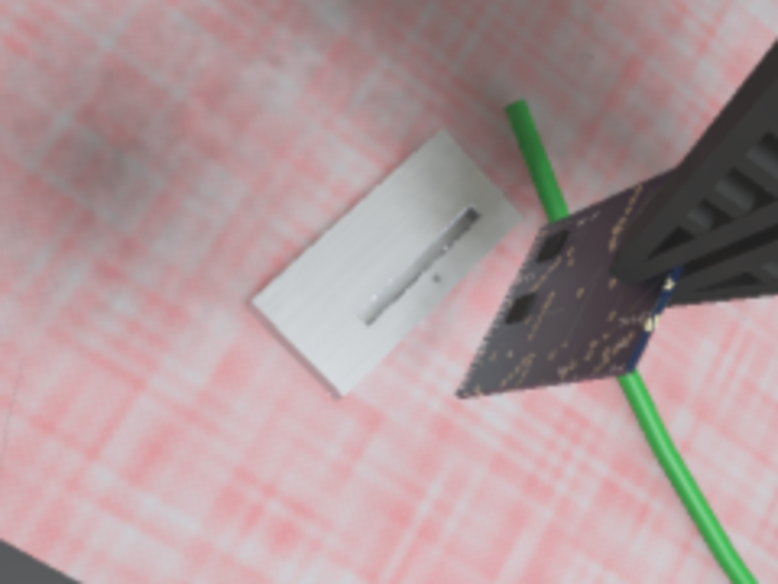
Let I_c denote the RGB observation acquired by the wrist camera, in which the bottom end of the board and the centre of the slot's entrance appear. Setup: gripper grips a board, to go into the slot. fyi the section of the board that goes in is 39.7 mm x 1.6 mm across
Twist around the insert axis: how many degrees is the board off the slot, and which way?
17°, counterclockwise

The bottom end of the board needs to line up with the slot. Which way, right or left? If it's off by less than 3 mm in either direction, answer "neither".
neither

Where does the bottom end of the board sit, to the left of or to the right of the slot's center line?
Right

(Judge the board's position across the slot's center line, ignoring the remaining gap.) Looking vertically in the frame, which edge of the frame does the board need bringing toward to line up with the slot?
The top edge

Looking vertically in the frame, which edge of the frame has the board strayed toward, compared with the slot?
The bottom edge

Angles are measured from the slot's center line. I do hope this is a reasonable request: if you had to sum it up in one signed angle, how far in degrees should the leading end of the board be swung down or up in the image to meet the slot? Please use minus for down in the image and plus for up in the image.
-6°

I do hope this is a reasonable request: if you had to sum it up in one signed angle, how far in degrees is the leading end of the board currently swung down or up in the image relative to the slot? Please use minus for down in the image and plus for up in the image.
+6°
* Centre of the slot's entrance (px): x=421, y=263
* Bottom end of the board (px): x=501, y=312
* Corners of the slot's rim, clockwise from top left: x=358, y=314, x=472, y=205, x=481, y=215, x=368, y=324
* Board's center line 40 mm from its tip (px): x=595, y=282
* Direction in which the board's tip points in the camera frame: [-0.41, 0.01, 0.91]
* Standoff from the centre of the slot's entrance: 46 mm
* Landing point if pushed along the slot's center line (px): x=429, y=354
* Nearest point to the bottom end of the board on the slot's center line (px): x=491, y=203
